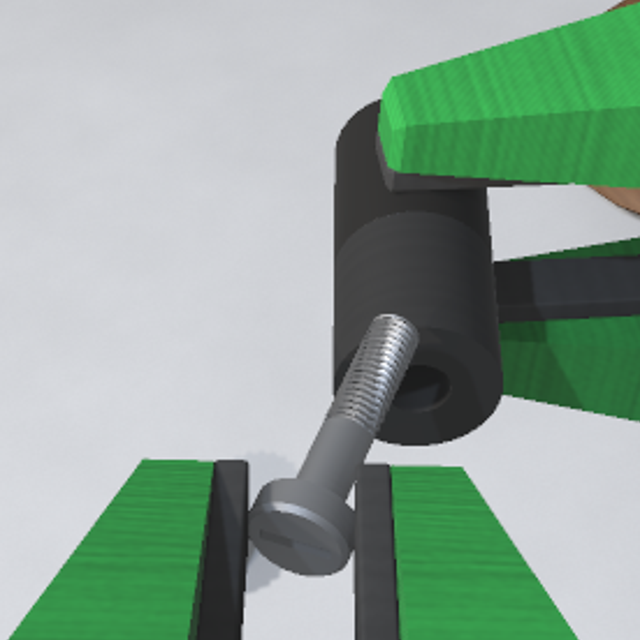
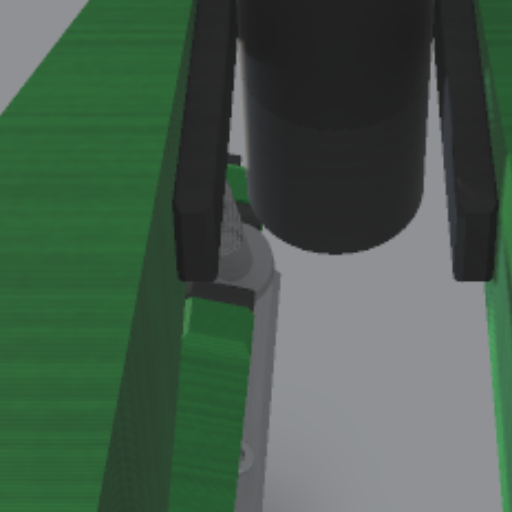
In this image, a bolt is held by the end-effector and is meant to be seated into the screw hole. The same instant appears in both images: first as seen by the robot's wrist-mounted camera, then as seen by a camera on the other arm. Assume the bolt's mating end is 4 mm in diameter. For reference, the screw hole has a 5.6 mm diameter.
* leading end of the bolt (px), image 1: (395, 331)
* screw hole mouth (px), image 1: (418, 388)
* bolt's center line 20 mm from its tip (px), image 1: (303, 527)
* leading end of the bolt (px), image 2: (206, 190)
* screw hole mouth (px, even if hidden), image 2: (335, 183)
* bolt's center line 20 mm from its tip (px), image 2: (233, 264)
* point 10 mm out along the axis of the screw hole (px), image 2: (335, 260)
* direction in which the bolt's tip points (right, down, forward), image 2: [-0.06, -0.46, -0.89]
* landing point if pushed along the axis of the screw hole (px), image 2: (203, 154)
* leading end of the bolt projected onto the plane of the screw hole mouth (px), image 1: (394, 290)
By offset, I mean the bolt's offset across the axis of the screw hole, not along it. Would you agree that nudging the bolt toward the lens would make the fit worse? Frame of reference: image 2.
No
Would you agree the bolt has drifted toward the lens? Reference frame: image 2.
No
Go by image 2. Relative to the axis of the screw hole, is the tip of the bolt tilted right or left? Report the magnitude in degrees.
left, 4 degrees
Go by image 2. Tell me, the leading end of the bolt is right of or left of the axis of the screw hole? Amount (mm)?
left, 10.5 mm
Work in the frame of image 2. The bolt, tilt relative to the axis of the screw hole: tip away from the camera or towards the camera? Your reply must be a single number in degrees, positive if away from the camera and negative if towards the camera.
-19
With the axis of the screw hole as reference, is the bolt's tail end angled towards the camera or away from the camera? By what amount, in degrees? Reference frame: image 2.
away, 19 degrees
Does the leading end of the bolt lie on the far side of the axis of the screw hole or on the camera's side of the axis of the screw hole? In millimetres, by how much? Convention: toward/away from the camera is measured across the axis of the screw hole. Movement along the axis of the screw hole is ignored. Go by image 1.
camera's side, 11.0 mm
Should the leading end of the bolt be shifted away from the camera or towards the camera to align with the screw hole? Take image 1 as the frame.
away
